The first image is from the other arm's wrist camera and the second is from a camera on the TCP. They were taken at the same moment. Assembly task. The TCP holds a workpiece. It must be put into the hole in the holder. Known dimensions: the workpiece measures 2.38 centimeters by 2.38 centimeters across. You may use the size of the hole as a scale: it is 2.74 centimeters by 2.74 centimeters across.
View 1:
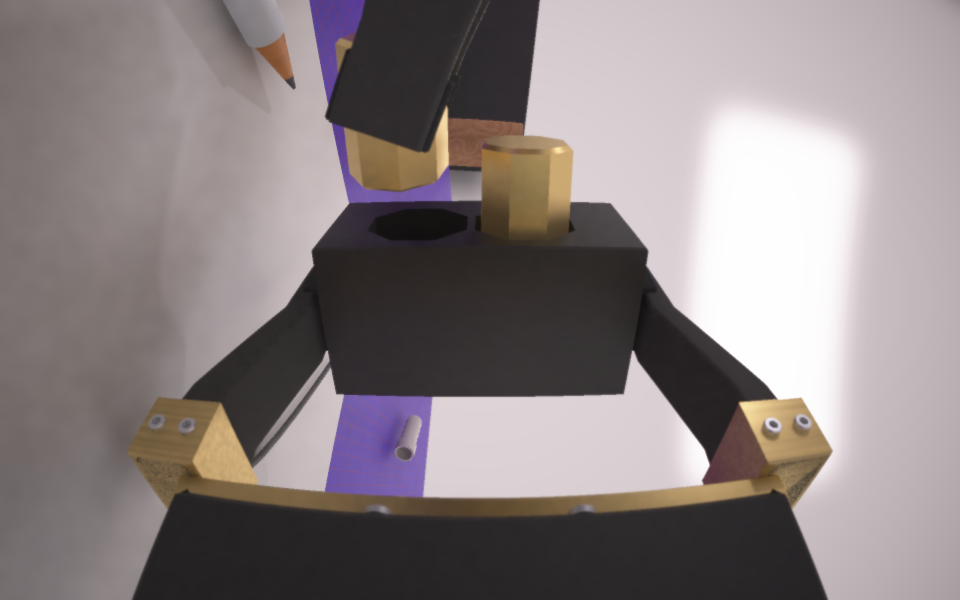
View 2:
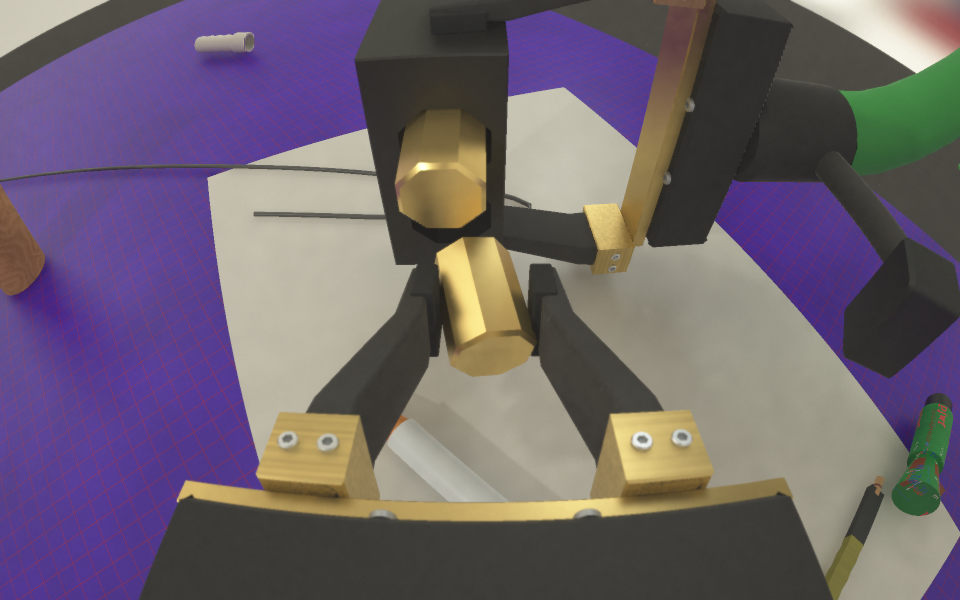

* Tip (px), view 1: (399, 172)
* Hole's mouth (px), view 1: (418, 223)
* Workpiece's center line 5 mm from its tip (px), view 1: (398, 155)
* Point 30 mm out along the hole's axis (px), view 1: (414, 116)
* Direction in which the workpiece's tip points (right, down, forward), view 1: [-0.01, 0.77, 0.63]
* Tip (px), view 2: (470, 260)
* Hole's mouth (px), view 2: (450, 216)
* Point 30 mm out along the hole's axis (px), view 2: (446, 287)
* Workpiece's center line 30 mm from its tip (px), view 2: (489, 338)
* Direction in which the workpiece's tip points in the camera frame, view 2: [-0.20, -0.80, 0.57]
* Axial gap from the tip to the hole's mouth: 16 mm
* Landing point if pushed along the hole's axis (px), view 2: (470, 223)
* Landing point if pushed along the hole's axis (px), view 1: (402, 231)

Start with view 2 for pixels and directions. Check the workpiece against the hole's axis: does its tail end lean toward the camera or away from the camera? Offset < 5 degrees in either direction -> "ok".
ok

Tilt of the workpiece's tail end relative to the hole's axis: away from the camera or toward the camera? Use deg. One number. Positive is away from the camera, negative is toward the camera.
-1

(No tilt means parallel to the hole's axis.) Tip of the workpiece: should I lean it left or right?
Right.

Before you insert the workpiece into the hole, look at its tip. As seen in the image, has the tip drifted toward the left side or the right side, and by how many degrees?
The left side, 12 degrees

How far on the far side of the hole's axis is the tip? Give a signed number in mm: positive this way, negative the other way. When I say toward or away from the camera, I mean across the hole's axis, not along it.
3

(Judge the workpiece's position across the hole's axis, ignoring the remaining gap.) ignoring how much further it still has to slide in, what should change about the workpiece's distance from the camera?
make it closer

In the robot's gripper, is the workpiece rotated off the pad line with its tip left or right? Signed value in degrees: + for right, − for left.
-12
